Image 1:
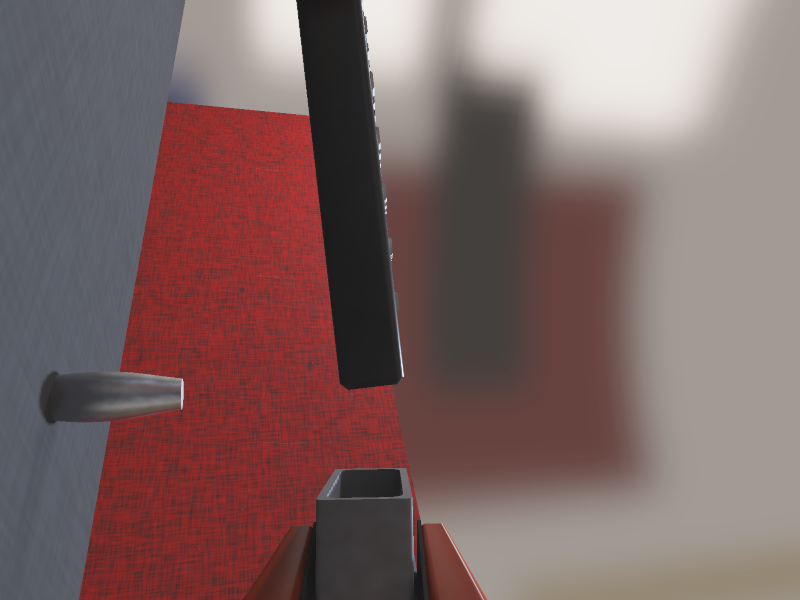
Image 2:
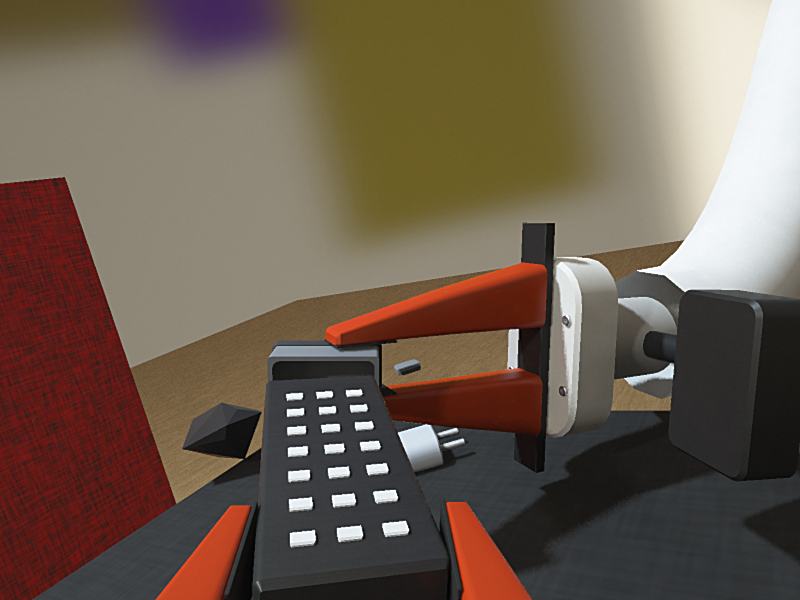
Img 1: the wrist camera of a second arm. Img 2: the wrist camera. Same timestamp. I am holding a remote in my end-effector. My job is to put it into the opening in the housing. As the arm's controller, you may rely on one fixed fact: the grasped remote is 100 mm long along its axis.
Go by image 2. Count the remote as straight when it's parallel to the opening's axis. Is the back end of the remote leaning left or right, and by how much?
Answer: Right, 10°
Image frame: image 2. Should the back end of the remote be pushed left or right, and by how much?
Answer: Left, 10°
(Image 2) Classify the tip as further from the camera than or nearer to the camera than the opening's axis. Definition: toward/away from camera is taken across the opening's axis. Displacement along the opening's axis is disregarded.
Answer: Nearer
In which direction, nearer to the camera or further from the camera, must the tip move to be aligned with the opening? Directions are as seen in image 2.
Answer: Further
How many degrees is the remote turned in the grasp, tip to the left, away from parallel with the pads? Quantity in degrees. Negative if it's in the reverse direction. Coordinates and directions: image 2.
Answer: 9
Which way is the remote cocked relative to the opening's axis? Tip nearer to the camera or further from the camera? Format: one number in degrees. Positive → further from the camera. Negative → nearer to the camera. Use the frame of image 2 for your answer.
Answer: -3
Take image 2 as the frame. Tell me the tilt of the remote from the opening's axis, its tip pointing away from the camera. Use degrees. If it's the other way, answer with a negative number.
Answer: -3
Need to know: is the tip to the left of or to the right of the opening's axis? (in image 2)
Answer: Right
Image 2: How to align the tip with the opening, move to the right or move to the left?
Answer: Left
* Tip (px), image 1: (374, 375)
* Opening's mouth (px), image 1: (368, 481)
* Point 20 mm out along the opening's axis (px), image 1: (367, 394)
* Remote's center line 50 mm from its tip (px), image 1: (350, 165)
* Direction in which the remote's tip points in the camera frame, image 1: [0.11, 0.99, 0.00]
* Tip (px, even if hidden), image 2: (321, 394)
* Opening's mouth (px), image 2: (323, 380)
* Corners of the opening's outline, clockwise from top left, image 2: (271, 361), (374, 360), (374, 398), (272, 399)
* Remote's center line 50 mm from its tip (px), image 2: (333, 466)
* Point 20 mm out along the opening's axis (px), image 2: (319, 395)
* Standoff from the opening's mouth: 24 mm
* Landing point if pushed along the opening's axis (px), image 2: (326, 376)
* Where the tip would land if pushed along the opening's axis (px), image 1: (374, 482)
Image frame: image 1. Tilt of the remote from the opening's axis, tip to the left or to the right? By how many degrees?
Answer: Right, 6 degrees
